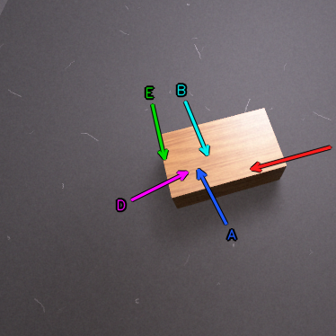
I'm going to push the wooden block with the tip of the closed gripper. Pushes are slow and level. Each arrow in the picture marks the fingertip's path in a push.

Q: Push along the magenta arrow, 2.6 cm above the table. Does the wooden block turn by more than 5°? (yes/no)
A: no
